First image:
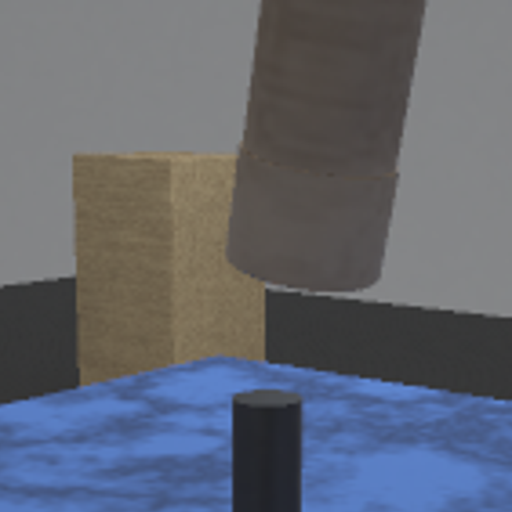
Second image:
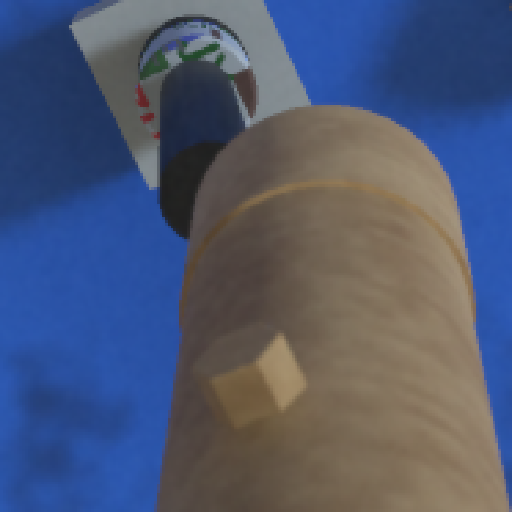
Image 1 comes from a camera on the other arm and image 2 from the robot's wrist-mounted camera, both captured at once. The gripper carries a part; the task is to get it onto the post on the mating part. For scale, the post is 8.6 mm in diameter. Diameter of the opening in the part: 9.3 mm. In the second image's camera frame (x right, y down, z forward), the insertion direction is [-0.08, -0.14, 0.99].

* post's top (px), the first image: (267, 397)
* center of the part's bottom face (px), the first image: (302, 265)
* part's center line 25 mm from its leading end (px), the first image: (334, 60)
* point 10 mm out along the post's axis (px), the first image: (267, 316)
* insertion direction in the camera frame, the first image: [-0.02, 0.97, 0.23]
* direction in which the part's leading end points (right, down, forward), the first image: [-0.15, 0.90, 0.41]
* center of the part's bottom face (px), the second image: (325, 227)
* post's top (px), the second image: (211, 194)
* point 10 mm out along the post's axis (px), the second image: (214, 219)
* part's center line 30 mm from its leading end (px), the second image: (330, 450)
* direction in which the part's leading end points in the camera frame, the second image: [0.00, -0.35, 0.94]
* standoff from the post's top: 15.3 mm
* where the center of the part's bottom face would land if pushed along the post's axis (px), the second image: (308, 188)
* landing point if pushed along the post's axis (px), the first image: (301, 385)
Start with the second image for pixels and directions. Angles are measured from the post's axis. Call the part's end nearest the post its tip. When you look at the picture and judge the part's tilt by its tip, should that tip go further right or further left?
The tip should go further left.
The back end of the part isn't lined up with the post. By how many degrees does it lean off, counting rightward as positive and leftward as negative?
-5°
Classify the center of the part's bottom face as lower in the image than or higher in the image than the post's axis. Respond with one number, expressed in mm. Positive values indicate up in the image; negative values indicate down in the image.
0.3
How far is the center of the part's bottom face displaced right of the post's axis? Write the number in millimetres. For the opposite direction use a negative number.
7.9
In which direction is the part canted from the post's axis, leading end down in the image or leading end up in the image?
up
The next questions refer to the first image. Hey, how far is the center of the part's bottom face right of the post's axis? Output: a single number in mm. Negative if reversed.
4.2
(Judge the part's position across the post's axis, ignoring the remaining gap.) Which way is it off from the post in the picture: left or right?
Right
